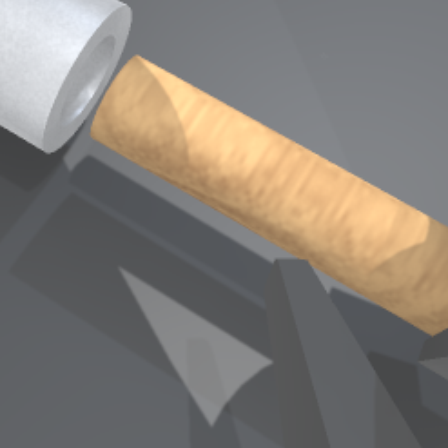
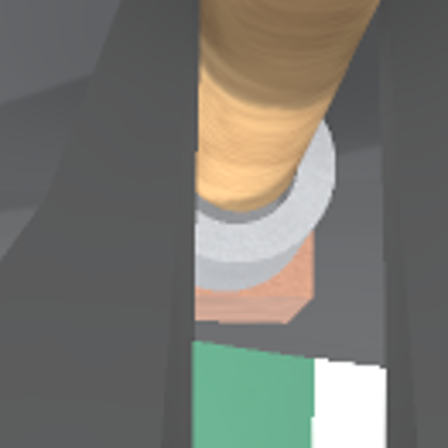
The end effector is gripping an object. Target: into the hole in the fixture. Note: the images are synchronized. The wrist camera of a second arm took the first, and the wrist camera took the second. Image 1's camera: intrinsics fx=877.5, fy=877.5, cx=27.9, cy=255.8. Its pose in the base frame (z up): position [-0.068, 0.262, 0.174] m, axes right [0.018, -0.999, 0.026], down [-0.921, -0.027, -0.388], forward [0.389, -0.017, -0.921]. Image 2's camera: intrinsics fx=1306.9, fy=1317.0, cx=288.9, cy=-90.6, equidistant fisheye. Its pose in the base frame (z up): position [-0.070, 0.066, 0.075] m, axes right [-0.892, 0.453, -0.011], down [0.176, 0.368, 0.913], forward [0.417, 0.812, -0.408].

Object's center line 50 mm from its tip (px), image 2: (266, 61)
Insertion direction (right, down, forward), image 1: [-0.83, -0.52, 0.20]
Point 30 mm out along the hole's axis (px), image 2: (249, 115)
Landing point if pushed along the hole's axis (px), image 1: (87, 81)
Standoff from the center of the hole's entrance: 6 mm

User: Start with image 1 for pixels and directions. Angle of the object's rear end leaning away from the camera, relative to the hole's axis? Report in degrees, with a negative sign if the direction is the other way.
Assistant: 0
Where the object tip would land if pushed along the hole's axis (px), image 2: (236, 163)
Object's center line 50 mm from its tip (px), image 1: (343, 226)
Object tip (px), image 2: (239, 154)
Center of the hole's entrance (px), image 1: (87, 81)
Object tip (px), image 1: (115, 97)
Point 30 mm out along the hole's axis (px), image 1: (219, 156)
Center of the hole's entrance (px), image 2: (236, 163)
